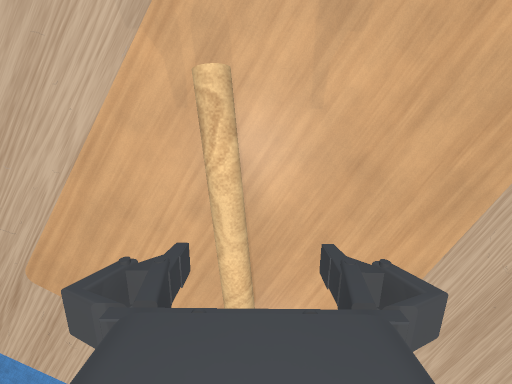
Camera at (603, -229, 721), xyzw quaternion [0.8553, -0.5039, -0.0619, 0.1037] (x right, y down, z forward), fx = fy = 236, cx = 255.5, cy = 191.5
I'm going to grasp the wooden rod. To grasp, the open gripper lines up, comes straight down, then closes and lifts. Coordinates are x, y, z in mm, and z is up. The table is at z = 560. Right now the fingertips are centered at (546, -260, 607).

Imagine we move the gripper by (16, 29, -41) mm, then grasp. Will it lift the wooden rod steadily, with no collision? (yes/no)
yes

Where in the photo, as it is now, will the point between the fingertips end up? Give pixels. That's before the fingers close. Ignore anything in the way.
(229, 189)

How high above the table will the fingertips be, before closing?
5 mm

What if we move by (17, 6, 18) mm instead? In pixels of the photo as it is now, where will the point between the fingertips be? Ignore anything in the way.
(262, 242)

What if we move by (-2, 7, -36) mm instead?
(245, 228)

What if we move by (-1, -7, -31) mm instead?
(264, 239)

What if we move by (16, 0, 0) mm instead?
(269, 233)

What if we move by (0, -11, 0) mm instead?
(272, 266)

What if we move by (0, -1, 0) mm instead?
(257, 258)

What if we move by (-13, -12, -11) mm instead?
(262, 275)
